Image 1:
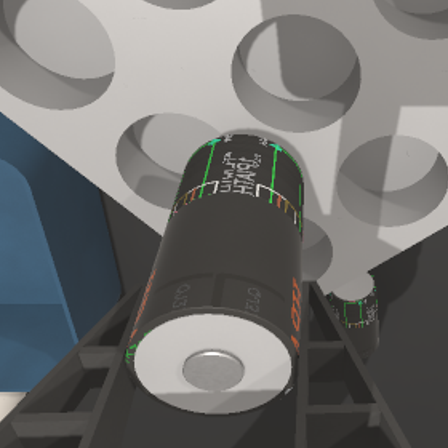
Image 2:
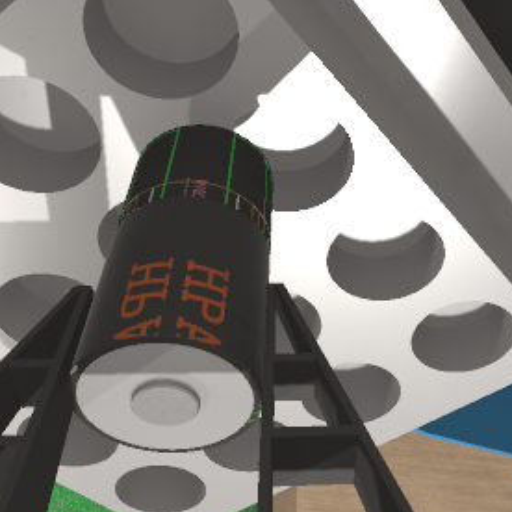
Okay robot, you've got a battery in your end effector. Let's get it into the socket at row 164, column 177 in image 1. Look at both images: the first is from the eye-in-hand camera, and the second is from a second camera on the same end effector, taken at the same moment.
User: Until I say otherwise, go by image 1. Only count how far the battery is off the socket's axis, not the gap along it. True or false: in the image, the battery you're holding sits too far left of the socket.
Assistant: False
